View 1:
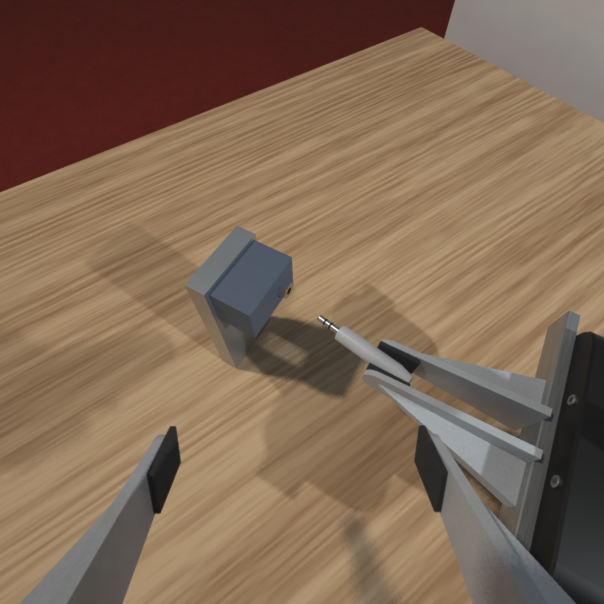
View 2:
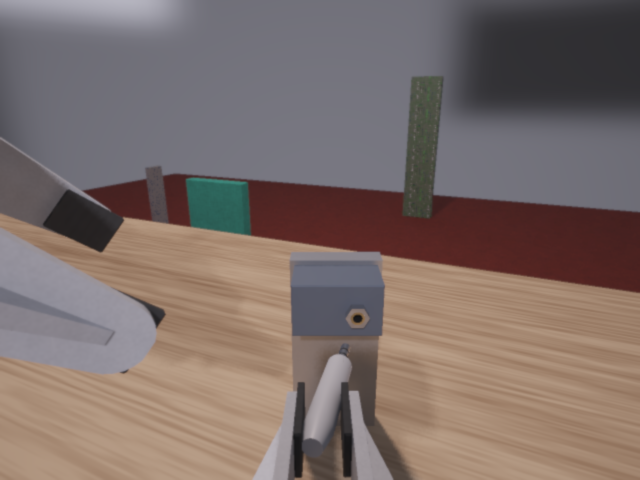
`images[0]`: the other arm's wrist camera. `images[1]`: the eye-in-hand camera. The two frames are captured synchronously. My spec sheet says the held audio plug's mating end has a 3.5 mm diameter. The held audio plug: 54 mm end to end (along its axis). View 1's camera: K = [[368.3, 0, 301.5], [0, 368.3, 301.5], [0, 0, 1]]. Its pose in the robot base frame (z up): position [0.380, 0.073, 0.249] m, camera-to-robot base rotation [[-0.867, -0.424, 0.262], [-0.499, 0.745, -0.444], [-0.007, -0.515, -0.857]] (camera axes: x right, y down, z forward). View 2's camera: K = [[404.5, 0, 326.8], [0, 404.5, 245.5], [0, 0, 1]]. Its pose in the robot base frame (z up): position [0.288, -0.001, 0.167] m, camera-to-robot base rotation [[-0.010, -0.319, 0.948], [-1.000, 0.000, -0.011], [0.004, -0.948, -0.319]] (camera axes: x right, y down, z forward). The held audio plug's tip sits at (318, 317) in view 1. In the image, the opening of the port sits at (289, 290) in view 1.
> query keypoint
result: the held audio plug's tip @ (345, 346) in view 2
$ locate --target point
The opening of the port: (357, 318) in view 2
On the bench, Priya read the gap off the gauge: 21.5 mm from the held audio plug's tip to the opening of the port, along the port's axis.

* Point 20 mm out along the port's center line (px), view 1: (321, 306)
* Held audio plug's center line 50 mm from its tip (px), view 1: (402, 376)
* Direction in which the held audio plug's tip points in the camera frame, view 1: [-0.74, -0.52, 0.43]
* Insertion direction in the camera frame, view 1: [-0.87, -0.42, 0.26]
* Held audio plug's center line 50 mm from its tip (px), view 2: (315, 437)
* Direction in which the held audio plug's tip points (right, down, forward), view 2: [0.20, -0.22, 0.95]
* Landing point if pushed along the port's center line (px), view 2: (343, 318)
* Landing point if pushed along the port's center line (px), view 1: (282, 299)
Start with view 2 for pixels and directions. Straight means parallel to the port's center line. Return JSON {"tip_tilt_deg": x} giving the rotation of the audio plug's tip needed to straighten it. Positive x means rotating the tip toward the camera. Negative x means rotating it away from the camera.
{"tip_tilt_deg": 7}
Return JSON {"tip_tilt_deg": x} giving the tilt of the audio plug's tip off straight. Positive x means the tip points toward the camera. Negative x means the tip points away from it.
{"tip_tilt_deg": -7}
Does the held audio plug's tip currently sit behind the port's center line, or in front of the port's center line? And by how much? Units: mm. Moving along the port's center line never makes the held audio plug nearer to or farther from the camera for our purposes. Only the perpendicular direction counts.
In front, 0.9 mm
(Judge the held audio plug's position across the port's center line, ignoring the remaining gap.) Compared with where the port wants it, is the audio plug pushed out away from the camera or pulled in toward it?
Pulled in
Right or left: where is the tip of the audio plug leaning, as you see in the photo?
right
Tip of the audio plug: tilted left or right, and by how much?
Right by 11°
